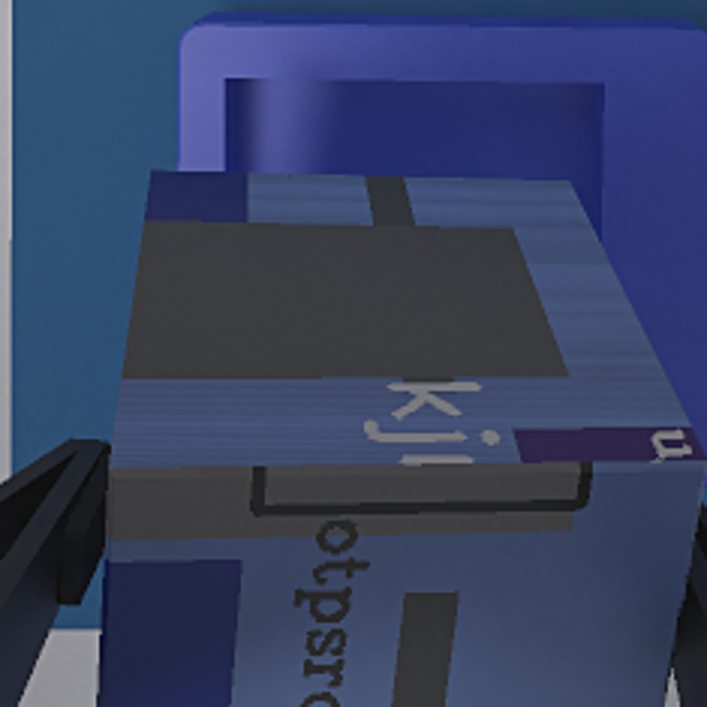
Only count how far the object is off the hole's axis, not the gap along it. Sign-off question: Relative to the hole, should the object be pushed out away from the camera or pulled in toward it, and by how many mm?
In toward the camera, 4.5 mm
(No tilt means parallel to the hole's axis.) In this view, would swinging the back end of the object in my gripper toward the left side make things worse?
No
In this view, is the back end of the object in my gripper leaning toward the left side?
No
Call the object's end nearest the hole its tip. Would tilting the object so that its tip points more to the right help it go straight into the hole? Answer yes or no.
yes
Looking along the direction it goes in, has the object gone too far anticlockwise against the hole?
No
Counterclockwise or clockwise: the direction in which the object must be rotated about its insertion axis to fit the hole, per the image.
counterclockwise
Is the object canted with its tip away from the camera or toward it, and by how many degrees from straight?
Tip toward the camera, 12°
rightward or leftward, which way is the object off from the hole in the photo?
leftward
